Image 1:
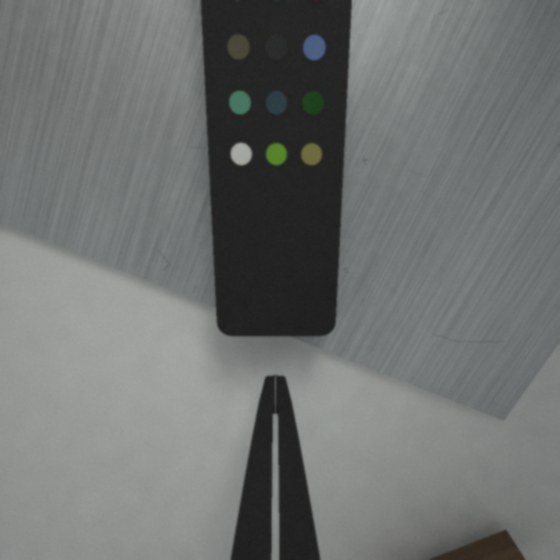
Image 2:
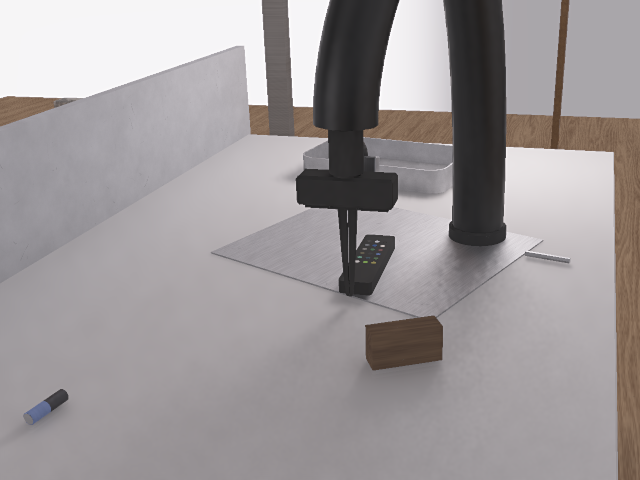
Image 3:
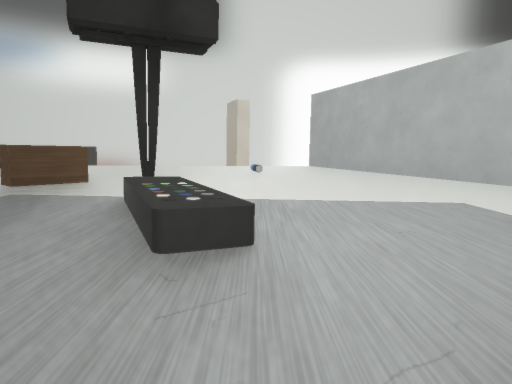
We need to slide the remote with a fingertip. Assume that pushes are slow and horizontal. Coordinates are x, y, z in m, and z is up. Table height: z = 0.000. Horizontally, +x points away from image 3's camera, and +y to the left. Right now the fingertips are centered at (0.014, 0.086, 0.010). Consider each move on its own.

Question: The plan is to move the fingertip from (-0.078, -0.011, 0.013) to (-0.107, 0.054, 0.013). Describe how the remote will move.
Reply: It slides, and turns clockwise by about 25° (seen from above).

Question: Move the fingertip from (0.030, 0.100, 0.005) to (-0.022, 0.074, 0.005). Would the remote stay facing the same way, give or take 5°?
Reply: Yes

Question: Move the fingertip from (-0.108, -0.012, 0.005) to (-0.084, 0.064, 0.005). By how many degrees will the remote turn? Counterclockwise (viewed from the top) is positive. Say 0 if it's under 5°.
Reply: -10

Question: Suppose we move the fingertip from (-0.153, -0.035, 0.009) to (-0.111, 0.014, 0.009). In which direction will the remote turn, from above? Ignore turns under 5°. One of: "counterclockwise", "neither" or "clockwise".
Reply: clockwise

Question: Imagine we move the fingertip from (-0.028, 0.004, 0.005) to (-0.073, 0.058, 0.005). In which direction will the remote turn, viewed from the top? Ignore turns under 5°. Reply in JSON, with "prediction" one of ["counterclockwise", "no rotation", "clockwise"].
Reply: {"prediction": "counterclockwise"}
